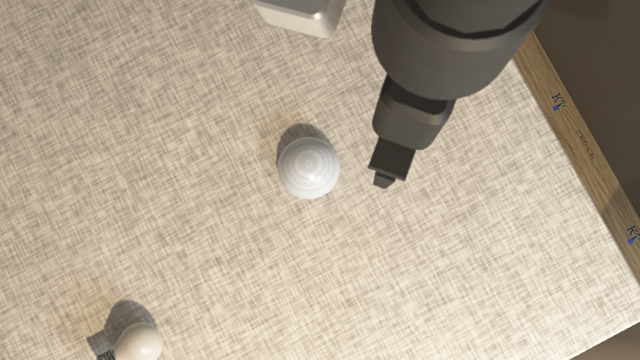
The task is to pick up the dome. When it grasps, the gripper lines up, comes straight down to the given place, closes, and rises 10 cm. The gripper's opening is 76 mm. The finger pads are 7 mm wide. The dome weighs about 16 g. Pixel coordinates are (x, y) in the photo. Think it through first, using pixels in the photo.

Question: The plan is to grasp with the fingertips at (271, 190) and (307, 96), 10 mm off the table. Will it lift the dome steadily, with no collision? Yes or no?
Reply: Way in: clear.
The fingers overlap it by 7 mm from their tips.
They only catch its edge, so the first finger pushes it aside.
Answer: No
